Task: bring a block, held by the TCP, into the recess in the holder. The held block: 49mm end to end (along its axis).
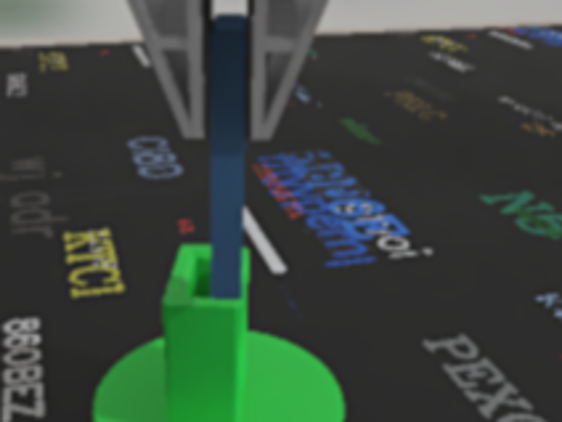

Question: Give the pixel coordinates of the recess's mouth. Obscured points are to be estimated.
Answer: (208, 272)

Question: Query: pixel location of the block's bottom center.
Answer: (227, 279)

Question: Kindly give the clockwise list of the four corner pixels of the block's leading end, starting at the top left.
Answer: (217, 261), (239, 261), (238, 299), (214, 299)

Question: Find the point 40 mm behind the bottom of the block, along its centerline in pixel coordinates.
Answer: (229, 73)

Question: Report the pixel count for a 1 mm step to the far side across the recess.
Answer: 2.3

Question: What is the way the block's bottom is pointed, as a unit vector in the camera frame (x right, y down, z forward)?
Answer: [-0.02, 0.90, 0.43]

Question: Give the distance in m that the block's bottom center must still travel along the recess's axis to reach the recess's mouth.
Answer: 0.0066 m

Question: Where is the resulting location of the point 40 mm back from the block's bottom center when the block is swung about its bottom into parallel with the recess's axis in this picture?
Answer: (229, 73)

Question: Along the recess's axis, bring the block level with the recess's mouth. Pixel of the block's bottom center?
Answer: (227, 308)

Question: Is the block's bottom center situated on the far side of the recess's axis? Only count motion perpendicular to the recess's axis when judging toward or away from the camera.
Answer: No

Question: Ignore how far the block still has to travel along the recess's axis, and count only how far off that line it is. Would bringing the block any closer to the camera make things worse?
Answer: Yes

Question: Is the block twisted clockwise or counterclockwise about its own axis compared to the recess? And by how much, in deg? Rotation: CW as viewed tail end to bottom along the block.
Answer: Counterclockwise, 4°

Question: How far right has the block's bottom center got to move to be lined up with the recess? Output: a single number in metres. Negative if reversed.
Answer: -0.0040
